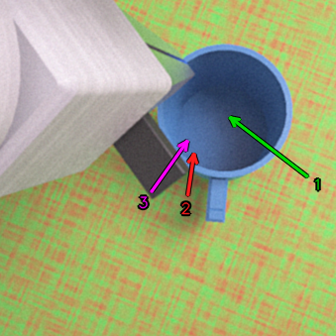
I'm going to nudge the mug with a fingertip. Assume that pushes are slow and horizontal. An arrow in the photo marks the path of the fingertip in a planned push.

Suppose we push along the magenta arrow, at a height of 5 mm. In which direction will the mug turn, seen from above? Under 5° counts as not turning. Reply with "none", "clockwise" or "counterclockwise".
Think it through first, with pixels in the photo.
The push goes from (151, 191) to (187, 141).
In the photo, it goes mostly up.
The center of mass is at (221, 132). Projected to the push's height, it's at (221, 138).
The push's line passes left of the center of mass.
Pushing up, left of the center of mass, turns it clockwise.
Answer: clockwise
